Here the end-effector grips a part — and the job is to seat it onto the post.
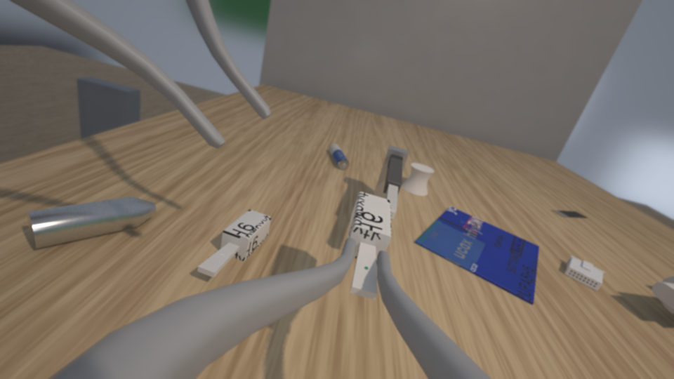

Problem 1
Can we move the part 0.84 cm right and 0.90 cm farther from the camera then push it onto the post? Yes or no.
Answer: No. Swing the part's tail end 4.3 deg left and 6.9 deg closer to the camera, pivoting on its leading end. Then make that move, and push it straight on.
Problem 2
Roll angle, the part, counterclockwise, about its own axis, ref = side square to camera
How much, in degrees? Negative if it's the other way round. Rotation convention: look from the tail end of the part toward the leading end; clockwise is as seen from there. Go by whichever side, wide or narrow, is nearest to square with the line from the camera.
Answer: -13.2
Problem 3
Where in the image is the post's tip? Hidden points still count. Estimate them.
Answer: (389, 214)
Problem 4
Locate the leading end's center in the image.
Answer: (370, 208)
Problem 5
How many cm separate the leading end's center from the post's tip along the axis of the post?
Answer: 1.65 cm
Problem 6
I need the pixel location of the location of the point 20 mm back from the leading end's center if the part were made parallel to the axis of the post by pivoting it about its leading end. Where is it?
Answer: (364, 232)
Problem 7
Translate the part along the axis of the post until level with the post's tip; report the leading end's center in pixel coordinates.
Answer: (374, 193)
